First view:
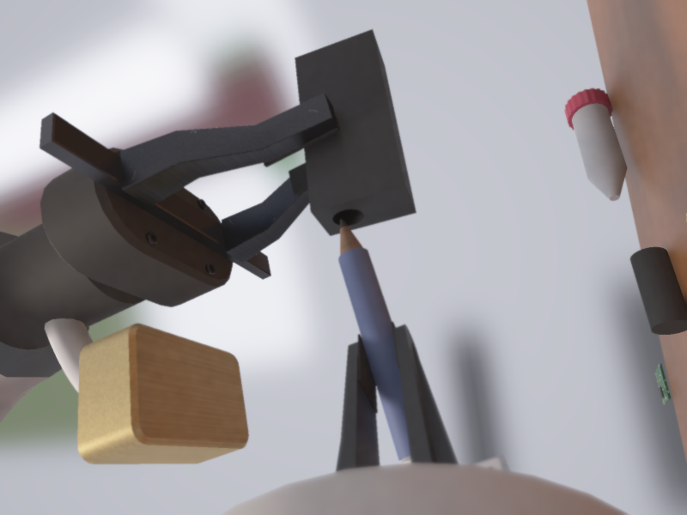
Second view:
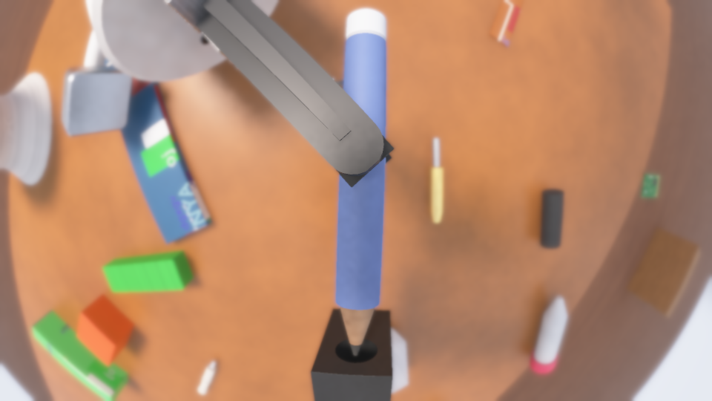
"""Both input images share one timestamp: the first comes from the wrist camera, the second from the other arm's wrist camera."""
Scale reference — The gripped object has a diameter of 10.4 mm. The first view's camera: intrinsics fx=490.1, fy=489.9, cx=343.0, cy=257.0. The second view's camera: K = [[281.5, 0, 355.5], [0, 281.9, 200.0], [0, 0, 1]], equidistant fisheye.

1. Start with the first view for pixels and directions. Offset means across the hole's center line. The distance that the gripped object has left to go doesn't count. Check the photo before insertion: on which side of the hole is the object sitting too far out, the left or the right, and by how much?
The left, 2.3 mm

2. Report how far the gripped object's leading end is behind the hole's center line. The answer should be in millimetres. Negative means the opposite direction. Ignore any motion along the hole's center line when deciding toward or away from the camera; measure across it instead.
0.6

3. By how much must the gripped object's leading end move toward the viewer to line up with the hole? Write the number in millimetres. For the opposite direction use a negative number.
0.6

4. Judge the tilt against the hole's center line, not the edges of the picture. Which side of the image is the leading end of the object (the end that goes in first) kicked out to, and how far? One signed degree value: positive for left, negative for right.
9°

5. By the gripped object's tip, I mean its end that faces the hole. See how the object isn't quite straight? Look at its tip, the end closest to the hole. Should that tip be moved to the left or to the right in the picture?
Right
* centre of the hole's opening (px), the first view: (348, 217)
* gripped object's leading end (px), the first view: (341, 220)
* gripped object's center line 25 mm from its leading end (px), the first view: (362, 283)
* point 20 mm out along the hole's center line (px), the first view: (355, 270)
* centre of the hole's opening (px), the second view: (356, 349)
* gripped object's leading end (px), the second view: (355, 354)
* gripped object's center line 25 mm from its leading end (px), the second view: (359, 258)
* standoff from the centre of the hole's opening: 0.2 mm
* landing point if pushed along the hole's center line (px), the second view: (355, 355)
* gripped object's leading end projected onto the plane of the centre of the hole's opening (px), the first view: (341, 219)
